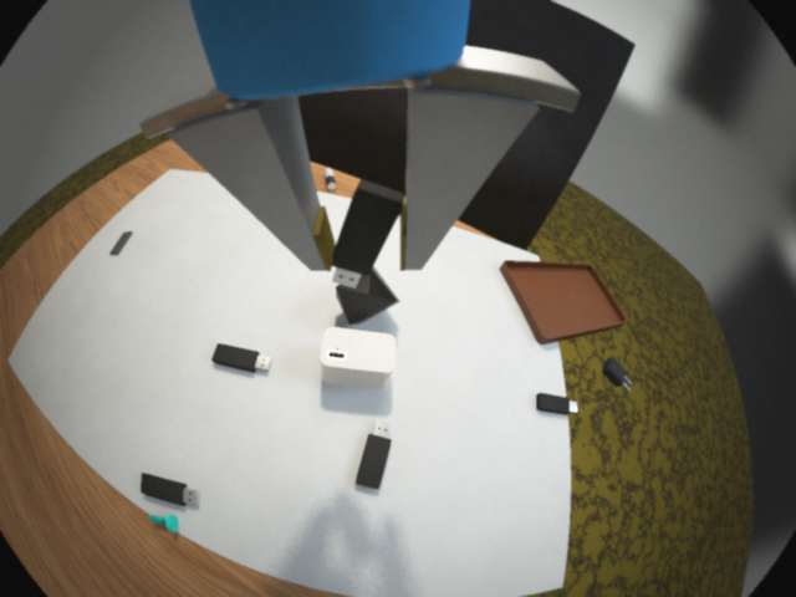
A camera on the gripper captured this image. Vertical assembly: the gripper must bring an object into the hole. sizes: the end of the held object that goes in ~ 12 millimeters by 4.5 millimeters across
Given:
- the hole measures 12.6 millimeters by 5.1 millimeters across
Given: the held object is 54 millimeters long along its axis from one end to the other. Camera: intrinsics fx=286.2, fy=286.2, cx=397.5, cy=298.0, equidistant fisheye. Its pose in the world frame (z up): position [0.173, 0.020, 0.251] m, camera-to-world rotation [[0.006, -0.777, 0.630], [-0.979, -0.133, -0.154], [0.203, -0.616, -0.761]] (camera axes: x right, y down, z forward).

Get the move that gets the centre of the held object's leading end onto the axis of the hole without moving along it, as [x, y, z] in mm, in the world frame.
[5.1, 1.6, 0.0]
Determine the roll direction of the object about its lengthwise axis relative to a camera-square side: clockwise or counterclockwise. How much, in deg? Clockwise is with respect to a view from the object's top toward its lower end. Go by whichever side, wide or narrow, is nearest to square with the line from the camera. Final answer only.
9 deg counterclockwise
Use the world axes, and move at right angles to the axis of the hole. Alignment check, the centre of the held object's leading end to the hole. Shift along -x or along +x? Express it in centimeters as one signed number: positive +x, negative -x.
0.51
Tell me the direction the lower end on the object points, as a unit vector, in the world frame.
[-0.01, 0.19, -0.98]
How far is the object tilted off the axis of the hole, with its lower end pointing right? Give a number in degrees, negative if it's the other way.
-11
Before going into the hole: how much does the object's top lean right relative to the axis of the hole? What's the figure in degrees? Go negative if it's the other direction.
11
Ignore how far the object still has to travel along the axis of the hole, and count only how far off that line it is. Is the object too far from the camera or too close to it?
Too close to the camera, by 5.2 mm.
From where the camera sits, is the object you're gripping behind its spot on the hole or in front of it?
In front
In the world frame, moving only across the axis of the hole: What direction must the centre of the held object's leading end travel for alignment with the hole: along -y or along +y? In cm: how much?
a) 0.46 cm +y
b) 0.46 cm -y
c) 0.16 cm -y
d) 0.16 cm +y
d
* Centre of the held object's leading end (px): (343, 282)
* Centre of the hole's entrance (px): (336, 355)
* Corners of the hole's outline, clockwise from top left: (328, 351), (345, 353), (344, 359), (328, 357)
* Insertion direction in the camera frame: [-0.20, 0.62, 0.76]
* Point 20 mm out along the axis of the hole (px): (337, 342)
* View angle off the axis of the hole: 27 deg
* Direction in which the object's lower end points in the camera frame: [-0.38, 0.58, 0.71]
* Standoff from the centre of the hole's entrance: 8.91 cm
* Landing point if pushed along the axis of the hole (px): (338, 361)
